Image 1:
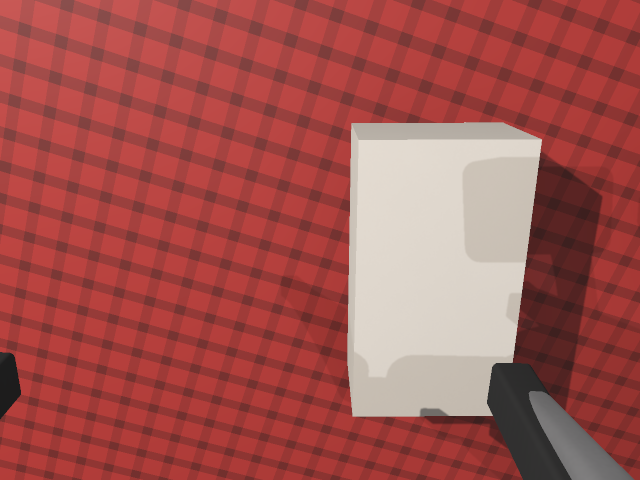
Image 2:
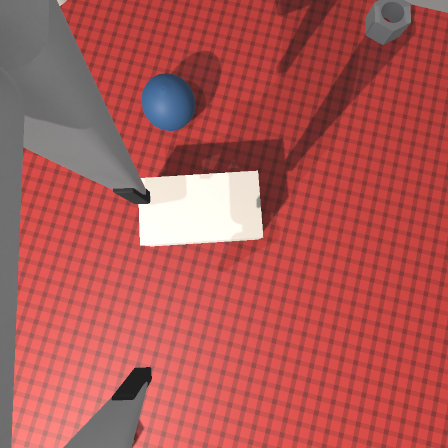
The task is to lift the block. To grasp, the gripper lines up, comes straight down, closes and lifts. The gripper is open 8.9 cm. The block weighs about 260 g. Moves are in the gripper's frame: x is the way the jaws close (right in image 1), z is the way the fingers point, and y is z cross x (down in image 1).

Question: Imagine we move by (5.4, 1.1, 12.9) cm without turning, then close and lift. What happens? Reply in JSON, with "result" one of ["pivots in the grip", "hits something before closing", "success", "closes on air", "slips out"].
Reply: {"result": "success"}
